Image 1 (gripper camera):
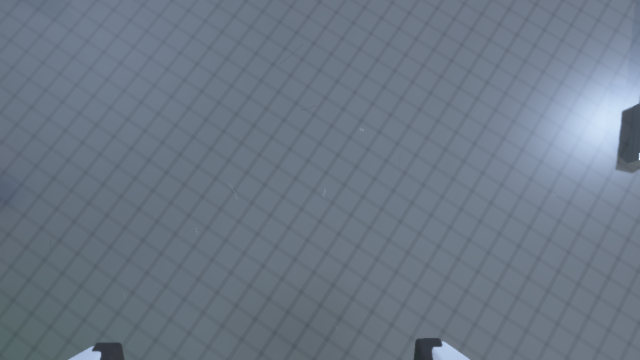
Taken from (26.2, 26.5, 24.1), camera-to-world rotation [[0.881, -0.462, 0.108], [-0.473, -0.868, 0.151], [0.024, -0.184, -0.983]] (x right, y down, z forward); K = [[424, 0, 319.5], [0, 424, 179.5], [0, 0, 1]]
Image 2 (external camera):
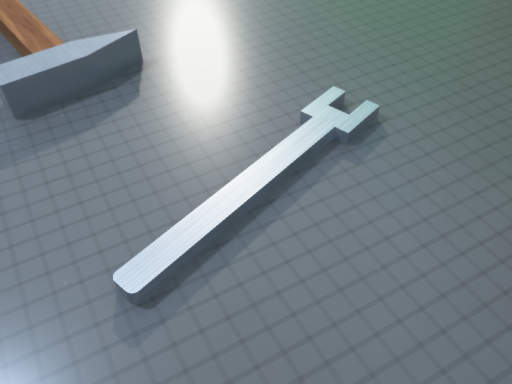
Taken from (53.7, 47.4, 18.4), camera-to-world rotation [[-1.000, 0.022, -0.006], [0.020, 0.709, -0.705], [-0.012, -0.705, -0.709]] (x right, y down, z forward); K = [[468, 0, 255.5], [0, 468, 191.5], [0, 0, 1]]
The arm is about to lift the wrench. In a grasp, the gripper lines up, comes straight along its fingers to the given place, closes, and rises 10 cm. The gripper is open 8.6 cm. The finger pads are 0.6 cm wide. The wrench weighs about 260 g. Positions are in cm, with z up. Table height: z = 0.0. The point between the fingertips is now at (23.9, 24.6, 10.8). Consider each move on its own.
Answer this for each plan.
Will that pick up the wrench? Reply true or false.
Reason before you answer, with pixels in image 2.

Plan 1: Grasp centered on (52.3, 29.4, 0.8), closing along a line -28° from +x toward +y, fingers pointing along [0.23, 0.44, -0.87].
Open fingertips: (210, 162) and (356, 211)
Their height above the table: 0.8 cm
Way in: clear.
The fingers overlap it by 0.4 cm from their tips.
Width at the pads: 1.7 cm
Once gripped, the pads press on it about 10° from head-on.
Weight: about 260 g
Center of mass: (271, 169)
The pads can hold that.
Answer: true

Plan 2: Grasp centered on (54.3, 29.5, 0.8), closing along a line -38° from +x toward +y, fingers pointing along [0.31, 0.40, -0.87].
Open fingertips: (183, 155) and (310, 221)
Their height above the table: 0.8 cm
Way in: clear.
The fingers overlap it by 0.3 cm from their tips.
Width at the pads: 1.6 cm
Once gripped, the pads press on it about 5° from head-on.
Weight: about 260 g
Center of mass: (271, 169)
The pads can hold that.
Answer: true

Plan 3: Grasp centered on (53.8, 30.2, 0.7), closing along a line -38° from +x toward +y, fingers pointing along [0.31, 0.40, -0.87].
Open fingertips: (190, 165) and (321, 233)
Their height above the table: 0.7 cm
Way in: clear.
The fingers overlap it by 0.5 cm from their tips.
Width at the pads: 1.6 cm
Once gripped, the pads press on it head-on.
Weight: about 260 g
Center of mass: (271, 169)
The pads can hold that.
Answer: true

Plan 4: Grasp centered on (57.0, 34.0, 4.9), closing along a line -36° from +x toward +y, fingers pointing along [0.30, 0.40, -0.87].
Open fingertips: (100, 154) and (259, 241)
Their height above the table: 4.9 cm
Way in: clear.
Between the pads: nothing. They close 4.4 cm short of it.
Answer: false

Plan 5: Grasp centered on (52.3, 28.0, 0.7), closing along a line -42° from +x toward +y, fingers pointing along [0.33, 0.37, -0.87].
Open fingertips: (222, 138) and (342, 204)
Their height above the table: 0.7 cm
Way in: clear.
The fingers overlap it by 0.5 cm from their tips.
Width at the pads: 1.6 cm
Once gripped, the pads press on it head-on.
Weight: about 260 g
Center of mass: (271, 169)
The pads can hold that.
Answer: true

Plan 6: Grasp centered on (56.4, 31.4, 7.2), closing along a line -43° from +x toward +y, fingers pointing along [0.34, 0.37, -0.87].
Open fingertips: (121, 73) and (265, 153)
Their height above the table: 7.2 cm
Way in: clear.
Between the pads: nothing. They close 7.1 cm short of it.
Answer: false
